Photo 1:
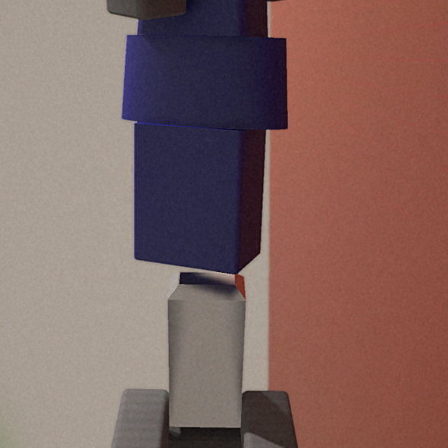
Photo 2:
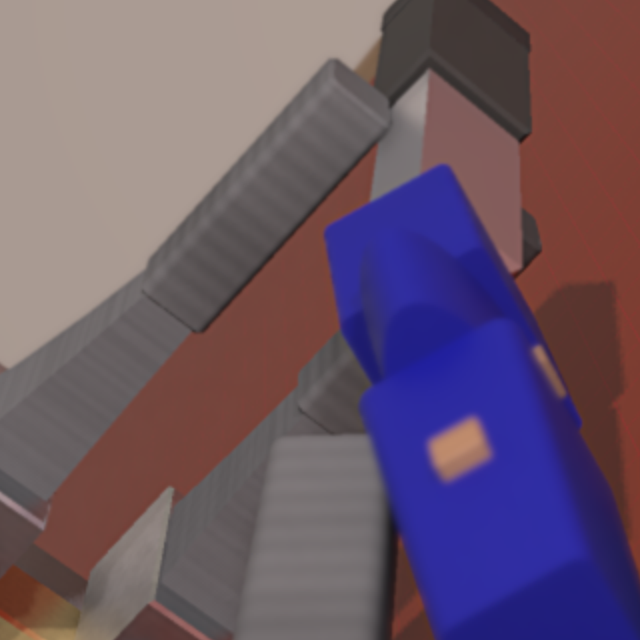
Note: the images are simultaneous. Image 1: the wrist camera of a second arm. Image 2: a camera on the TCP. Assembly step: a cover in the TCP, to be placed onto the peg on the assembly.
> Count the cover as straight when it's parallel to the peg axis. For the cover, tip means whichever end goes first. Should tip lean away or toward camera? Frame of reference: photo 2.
toward
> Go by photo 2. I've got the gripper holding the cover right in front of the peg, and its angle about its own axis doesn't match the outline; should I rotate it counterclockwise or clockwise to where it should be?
Rotate it 21° counterclockwise.
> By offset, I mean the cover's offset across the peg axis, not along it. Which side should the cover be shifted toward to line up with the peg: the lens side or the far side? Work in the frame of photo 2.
the far side
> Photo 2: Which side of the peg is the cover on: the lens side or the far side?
the lens side
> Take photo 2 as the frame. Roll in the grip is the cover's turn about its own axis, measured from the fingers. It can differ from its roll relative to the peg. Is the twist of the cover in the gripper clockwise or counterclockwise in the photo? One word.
counterclockwise
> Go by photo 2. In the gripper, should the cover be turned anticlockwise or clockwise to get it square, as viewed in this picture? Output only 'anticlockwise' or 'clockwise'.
clockwise
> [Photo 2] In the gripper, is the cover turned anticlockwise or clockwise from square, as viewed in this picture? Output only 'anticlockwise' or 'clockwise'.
anticlockwise
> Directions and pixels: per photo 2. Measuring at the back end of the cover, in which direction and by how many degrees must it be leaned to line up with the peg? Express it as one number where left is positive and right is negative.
+8°
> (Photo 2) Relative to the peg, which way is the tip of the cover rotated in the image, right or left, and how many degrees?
Left, 8 degrees
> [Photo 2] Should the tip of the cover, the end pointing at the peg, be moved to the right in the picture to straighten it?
Yes
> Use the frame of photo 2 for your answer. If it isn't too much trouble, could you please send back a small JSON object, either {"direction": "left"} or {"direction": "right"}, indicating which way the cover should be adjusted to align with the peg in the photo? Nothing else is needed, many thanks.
{"direction": "right"}
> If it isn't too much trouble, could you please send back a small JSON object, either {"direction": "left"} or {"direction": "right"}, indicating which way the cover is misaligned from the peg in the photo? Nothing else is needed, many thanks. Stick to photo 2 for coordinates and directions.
{"direction": "left"}
